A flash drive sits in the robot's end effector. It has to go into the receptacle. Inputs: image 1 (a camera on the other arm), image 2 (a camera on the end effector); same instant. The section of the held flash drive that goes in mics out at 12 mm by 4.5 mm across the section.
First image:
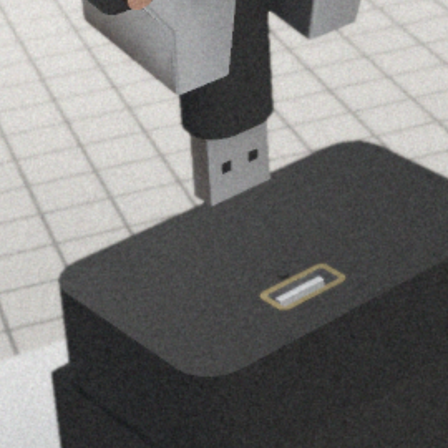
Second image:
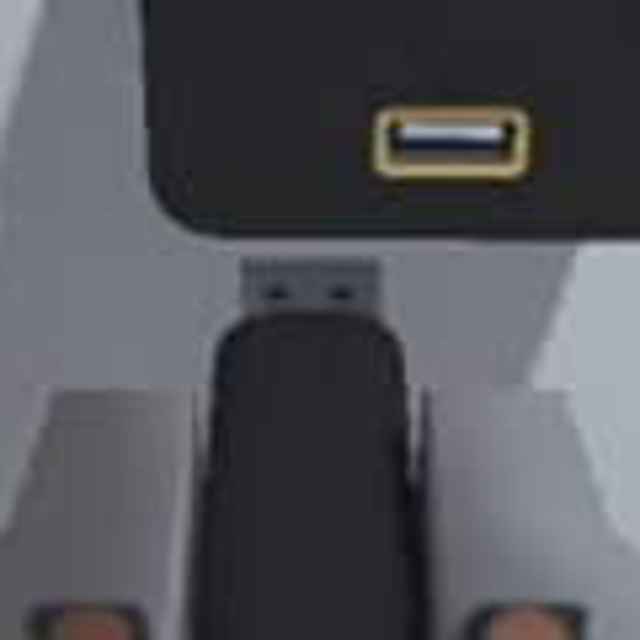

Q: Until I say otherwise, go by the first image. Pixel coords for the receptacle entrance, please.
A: x=303, y=286

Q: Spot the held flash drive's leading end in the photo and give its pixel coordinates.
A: x=232, y=188

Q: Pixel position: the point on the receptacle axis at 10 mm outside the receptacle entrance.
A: x=300, y=235

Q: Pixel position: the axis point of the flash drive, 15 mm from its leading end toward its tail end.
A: x=226, y=102

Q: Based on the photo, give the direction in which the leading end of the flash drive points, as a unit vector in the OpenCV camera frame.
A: [0.04, 0.89, 0.44]

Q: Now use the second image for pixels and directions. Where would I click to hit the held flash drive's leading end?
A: x=309, y=281

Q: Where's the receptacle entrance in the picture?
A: x=451, y=143

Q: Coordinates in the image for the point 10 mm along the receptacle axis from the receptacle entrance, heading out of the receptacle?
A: x=458, y=193

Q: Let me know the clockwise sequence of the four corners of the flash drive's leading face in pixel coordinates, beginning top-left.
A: x=237, y=258, x=380, y=258, x=379, y=303, x=239, y=303

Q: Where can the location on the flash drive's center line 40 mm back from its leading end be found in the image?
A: x=309, y=595

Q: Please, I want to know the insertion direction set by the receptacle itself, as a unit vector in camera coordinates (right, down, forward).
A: [0.00, -0.61, 0.79]

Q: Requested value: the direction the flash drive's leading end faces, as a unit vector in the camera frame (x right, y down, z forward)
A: [0.00, -0.61, 0.79]

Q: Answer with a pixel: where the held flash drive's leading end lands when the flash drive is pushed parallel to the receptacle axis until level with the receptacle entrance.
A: x=309, y=146

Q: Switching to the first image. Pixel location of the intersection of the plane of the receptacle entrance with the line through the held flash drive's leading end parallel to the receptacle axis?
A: x=241, y=320

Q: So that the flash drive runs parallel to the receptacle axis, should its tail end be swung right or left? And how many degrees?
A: 0 deg

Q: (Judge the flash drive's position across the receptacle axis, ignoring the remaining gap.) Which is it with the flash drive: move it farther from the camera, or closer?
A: Move it farther from the camera, 9 mm.

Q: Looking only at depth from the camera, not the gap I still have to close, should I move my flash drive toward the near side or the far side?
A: Toward the far side.

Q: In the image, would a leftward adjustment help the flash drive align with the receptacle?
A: No

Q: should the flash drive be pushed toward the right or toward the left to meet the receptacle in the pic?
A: toward the right

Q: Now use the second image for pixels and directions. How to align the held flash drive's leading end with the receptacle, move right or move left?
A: right
